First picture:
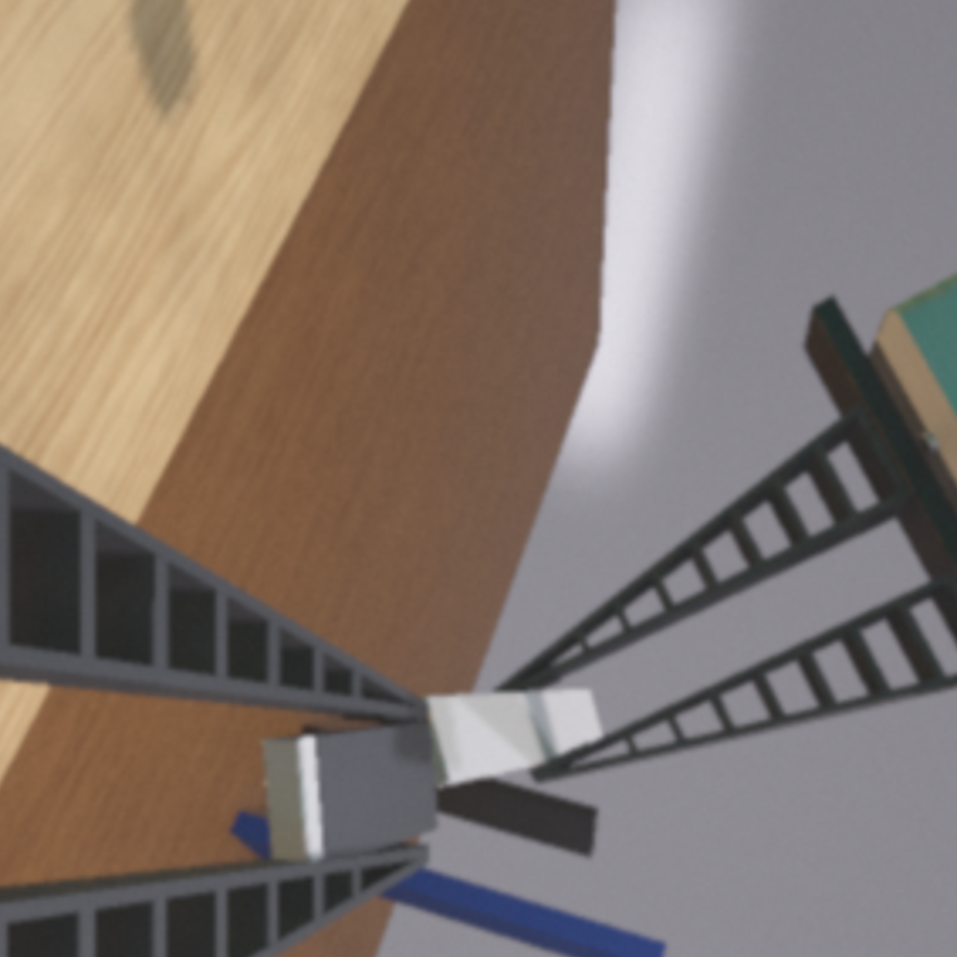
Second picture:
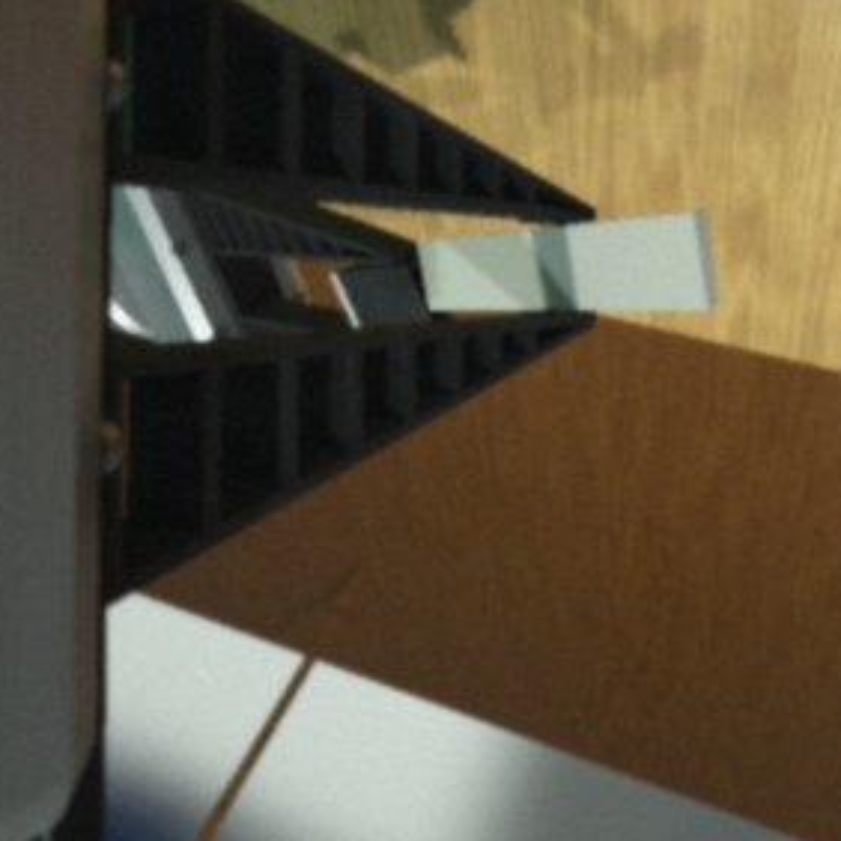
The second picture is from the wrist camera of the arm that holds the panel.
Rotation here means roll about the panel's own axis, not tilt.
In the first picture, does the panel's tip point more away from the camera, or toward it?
Toward

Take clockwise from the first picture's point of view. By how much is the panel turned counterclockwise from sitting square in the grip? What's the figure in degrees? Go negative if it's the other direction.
-11
